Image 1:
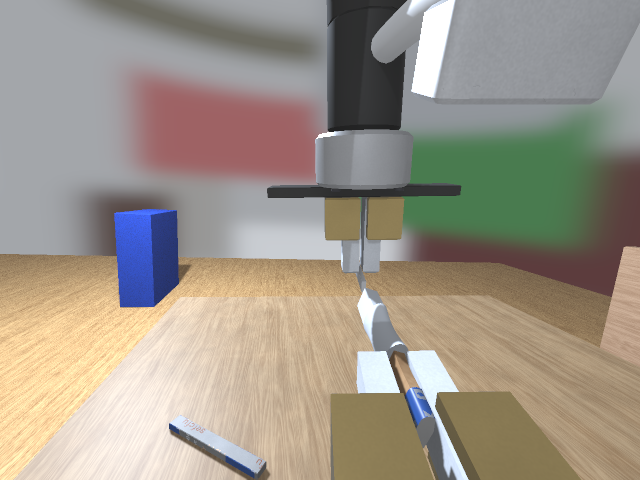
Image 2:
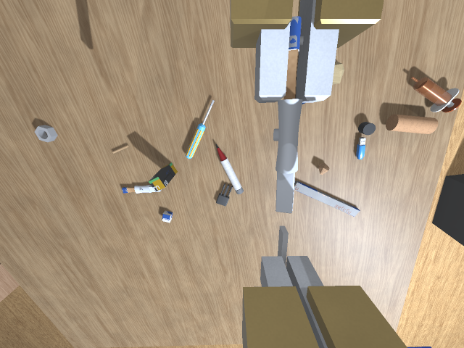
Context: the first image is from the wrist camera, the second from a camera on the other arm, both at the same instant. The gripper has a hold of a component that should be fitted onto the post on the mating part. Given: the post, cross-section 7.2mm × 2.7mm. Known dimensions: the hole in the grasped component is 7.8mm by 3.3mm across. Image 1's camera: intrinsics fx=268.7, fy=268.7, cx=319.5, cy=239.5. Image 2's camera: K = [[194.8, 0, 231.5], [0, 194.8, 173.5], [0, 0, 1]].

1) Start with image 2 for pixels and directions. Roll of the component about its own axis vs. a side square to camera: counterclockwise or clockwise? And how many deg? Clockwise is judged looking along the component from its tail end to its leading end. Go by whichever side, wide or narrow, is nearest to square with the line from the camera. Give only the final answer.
3.6° clockwise

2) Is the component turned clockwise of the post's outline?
Yes.

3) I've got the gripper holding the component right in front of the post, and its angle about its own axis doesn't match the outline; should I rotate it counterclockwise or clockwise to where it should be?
Rotate it 20.0° counterclockwise.

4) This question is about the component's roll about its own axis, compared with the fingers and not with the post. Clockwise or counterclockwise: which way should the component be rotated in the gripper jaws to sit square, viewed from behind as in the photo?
Counterclockwise

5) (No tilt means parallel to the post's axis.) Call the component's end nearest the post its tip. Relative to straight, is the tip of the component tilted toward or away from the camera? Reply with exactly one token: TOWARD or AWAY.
AWAY

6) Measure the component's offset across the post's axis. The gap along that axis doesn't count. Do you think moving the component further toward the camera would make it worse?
No
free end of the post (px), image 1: [363, 286]
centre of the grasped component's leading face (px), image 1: [367, 298]
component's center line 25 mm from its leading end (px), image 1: [377, 324]
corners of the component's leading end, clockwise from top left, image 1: [364, 287], [377, 291], [369, 309], [356, 305]
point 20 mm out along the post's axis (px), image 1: [369, 304]
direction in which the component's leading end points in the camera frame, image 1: [-0.03, -0.28, 0.96]
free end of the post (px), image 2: [283, 229]
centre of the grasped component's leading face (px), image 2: [284, 207]
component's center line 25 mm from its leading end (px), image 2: [287, 158]
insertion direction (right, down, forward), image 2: [0.00, 0.96, 0.27]
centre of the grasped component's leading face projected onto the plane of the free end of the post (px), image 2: [283, 228]
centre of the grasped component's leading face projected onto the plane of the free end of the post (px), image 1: [363, 288]
